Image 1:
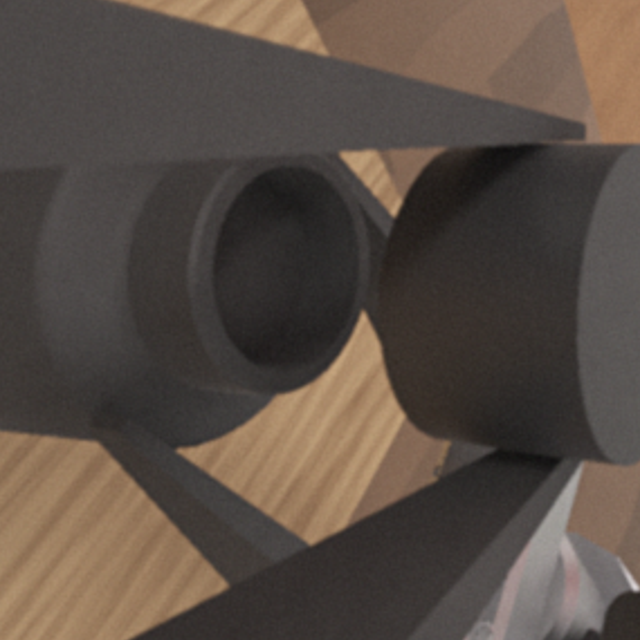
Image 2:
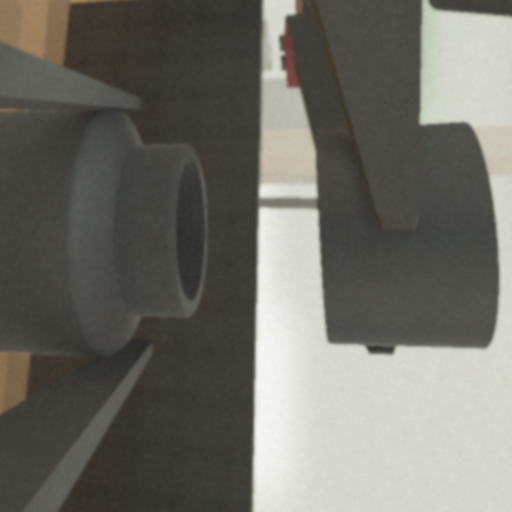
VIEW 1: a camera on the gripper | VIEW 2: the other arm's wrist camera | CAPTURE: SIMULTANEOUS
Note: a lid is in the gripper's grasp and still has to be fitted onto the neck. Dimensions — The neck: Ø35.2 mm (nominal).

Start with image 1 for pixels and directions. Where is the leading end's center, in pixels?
x=467, y=289

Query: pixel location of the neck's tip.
x=293, y=267

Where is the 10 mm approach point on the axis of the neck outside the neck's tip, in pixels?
x=352, y=267

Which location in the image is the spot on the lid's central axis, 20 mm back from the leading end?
x=605, y=298

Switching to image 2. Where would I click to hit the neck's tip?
x=192, y=229

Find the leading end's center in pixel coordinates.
x=322, y=234

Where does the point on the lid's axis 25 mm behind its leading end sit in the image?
x=470, y=232

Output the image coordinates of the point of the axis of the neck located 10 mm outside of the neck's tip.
x=241, y=229

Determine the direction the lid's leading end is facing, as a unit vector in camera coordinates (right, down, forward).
[-0.96, 0.05, 0.28]

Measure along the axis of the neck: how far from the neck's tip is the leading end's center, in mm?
25.8 mm

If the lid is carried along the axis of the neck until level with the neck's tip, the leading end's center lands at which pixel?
x=187, y=234

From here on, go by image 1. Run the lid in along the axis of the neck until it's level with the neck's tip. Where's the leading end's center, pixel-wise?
x=312, y=286

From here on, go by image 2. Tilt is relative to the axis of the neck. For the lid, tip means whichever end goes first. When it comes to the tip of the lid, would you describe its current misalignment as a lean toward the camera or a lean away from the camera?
Away

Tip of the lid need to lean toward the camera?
Yes

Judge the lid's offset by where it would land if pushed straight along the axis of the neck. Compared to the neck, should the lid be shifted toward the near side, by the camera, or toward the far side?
Toward the far side, 4.8 mm.

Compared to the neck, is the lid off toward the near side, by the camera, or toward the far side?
Toward the near side, 4.8 mm.

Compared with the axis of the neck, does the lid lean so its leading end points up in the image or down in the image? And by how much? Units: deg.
down, 1.4°

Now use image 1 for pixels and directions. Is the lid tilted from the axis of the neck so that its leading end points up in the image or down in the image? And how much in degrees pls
up, 2.4°

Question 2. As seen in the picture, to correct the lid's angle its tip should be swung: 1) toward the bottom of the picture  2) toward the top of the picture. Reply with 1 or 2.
1
